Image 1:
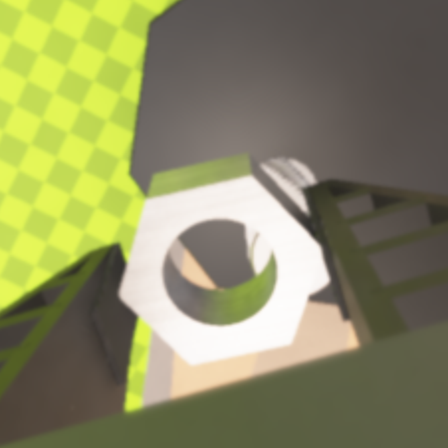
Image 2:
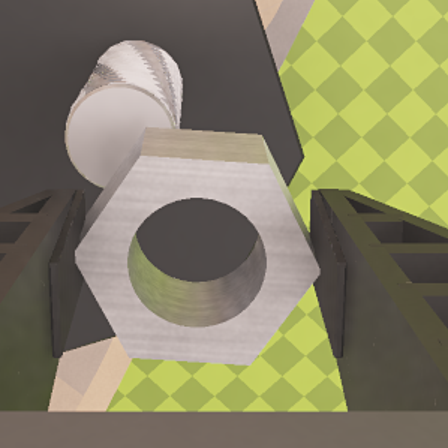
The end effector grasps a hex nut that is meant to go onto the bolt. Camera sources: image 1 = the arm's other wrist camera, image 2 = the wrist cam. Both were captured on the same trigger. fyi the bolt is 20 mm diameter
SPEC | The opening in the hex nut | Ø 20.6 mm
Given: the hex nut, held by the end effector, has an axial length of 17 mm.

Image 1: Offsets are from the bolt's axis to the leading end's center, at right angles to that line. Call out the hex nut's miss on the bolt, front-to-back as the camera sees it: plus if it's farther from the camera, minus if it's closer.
-9 mm
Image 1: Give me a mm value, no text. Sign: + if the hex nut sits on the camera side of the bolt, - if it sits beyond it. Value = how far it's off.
9
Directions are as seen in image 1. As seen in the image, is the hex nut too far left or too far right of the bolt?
Too far left
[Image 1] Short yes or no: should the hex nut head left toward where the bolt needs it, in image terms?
No
